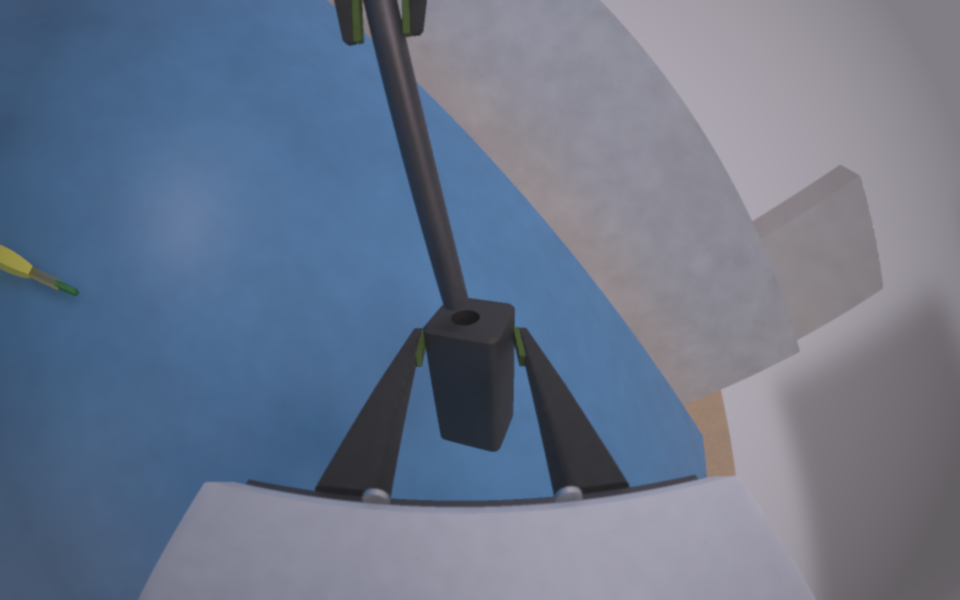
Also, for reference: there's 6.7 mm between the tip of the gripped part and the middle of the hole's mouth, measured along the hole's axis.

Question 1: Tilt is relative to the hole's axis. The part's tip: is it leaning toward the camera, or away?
away

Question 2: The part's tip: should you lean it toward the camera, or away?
toward

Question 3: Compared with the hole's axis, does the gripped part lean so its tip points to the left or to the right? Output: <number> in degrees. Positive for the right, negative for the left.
+9

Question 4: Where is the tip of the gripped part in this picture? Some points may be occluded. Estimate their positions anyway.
[456, 302]

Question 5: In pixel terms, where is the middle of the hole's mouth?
[465, 317]

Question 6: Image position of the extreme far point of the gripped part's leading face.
[455, 295]

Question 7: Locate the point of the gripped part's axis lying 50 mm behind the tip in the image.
[420, 166]

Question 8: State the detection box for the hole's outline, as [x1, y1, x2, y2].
[450, 310, 479, 325]

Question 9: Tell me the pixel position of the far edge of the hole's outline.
[464, 310]

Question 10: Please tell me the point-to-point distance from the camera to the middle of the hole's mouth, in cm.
13.6 cm

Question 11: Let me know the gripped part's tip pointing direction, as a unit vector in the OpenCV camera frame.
[0.19, 0.82, 0.54]

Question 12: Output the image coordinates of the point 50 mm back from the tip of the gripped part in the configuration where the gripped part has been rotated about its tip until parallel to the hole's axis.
[445, 161]

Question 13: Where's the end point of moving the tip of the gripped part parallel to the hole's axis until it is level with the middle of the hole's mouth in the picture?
[457, 318]

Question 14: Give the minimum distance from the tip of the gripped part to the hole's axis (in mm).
3 mm
